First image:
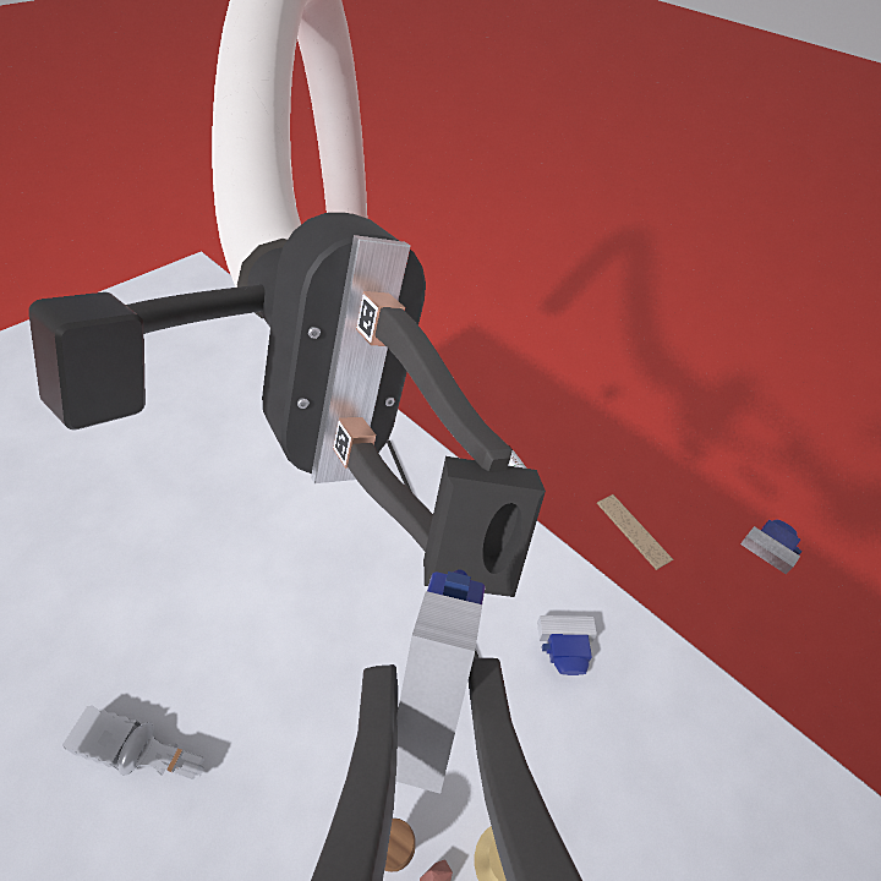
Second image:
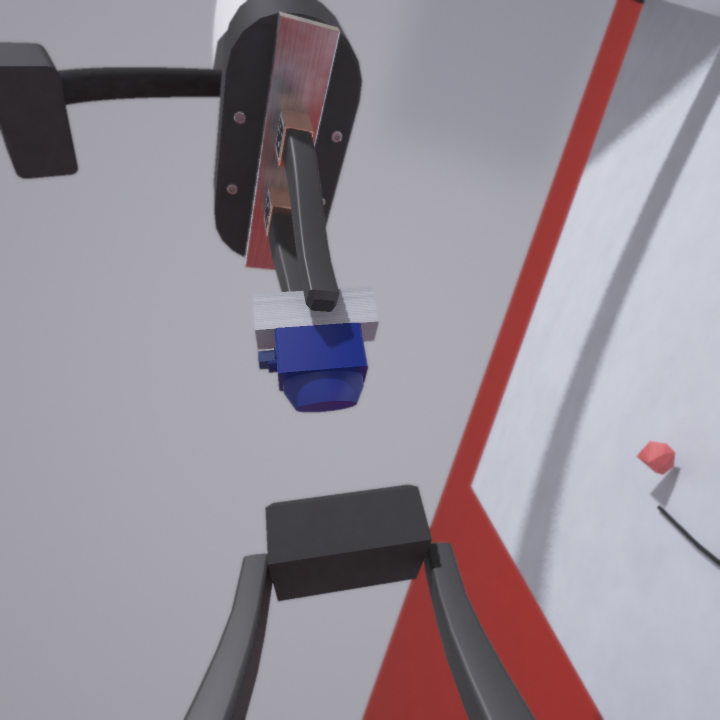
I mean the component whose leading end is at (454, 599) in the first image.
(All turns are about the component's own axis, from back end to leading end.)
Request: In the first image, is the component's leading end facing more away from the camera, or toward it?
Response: Away
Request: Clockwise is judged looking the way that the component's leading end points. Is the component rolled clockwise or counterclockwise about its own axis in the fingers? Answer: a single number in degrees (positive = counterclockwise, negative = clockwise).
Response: -13
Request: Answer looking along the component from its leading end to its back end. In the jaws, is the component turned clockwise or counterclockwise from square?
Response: Counterclockwise
